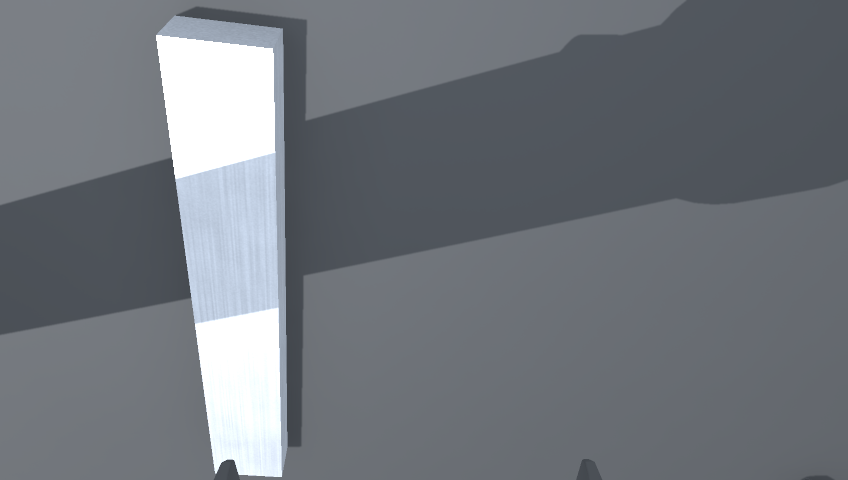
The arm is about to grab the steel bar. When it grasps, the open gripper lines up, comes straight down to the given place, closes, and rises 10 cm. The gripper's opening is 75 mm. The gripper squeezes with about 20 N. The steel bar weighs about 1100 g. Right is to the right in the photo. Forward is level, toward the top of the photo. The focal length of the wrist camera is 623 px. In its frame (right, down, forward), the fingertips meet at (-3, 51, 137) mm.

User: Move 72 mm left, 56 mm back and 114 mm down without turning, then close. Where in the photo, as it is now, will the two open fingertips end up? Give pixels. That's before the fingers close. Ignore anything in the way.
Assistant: (150, 304) and (329, 305)

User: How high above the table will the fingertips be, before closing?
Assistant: 11 mm

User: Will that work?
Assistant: Yes

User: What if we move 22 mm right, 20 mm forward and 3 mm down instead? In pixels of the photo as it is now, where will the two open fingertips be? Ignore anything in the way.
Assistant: (332, 404) and (698, 404)
